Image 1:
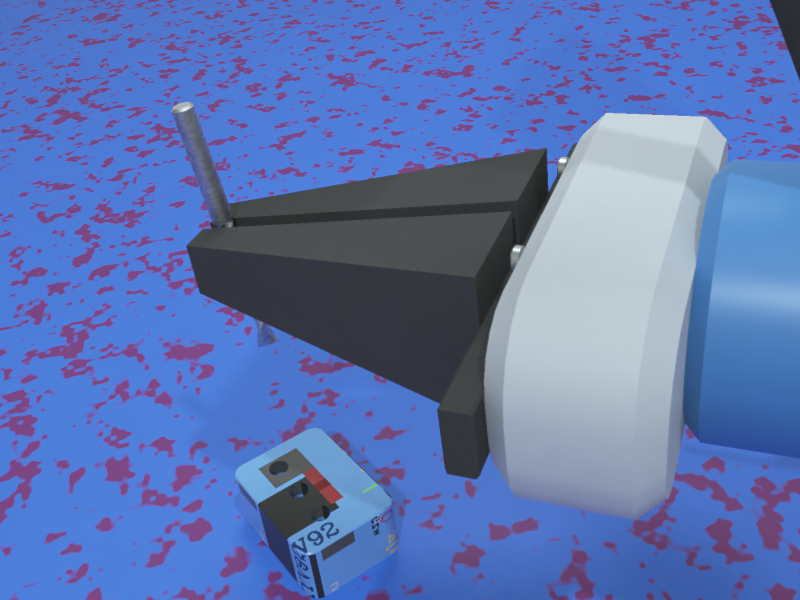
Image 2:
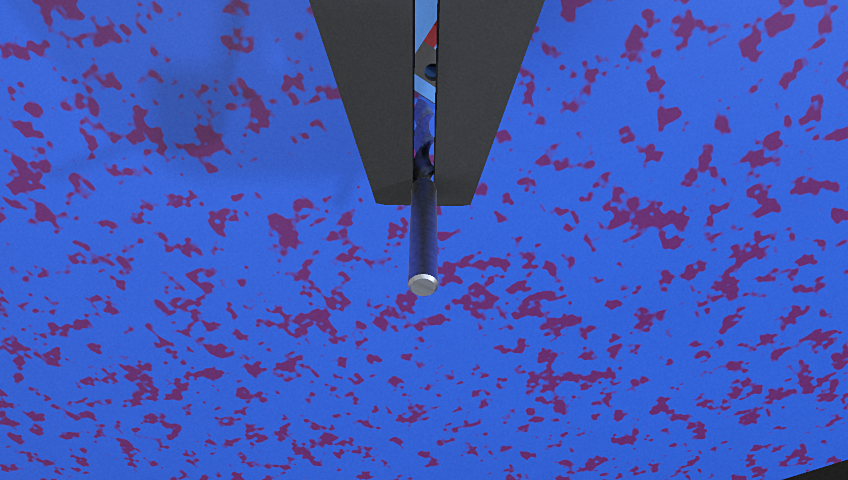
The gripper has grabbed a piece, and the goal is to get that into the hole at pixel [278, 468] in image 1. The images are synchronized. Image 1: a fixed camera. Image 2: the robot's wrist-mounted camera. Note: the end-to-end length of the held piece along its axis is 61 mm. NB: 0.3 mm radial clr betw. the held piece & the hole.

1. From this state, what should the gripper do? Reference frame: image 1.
Swing the piece's back end 6 degrees right and 4 degrees to the near side, pivoting on its leading end. Shift the piece 4.2 mm left. Then push it straight in.
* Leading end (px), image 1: x=267, y=343
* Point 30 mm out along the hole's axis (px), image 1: x=257, y=380
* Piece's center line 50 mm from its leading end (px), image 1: x=198, y=152
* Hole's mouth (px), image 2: x=433, y=72
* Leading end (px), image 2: x=424, y=106
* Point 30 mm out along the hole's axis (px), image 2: x=433, y=106
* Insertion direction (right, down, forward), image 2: [0.01, -0.53, 0.85]
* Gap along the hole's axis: 40.3 mm
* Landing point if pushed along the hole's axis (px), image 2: x=425, y=60
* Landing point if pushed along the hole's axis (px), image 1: x=294, y=464
